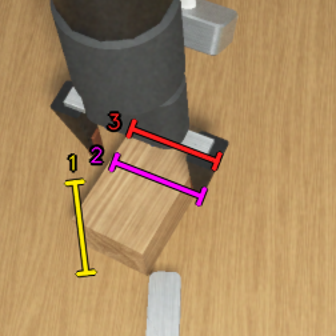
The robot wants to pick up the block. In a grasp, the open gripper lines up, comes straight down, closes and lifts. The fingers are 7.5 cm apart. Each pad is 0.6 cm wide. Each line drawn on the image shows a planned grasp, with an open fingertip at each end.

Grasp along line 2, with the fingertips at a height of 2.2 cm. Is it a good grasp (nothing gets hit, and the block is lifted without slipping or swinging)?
Yes.
